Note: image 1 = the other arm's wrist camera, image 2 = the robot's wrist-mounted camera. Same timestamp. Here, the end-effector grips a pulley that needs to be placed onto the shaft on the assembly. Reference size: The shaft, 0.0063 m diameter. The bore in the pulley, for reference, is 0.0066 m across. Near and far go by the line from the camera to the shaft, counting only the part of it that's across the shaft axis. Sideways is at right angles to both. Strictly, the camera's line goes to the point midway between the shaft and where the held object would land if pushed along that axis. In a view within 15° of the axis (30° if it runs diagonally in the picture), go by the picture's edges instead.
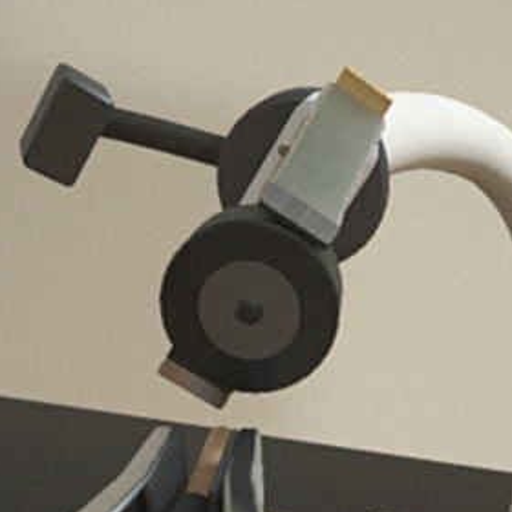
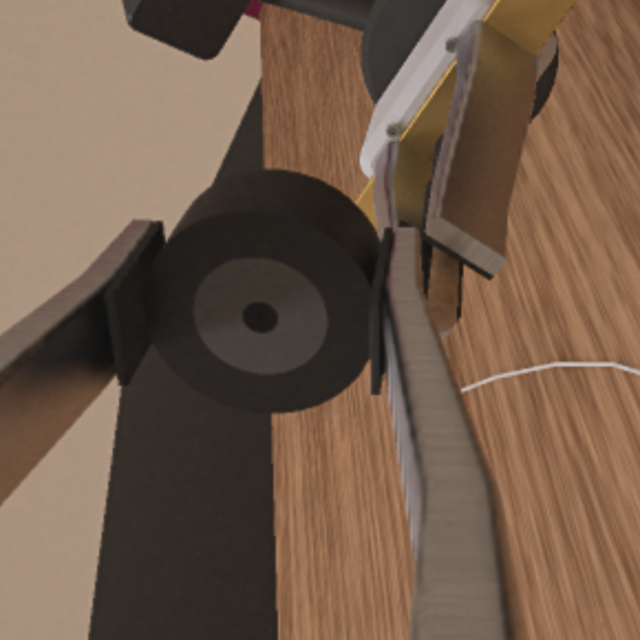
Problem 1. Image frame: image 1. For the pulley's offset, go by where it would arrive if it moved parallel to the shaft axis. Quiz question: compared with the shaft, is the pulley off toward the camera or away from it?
Toward it
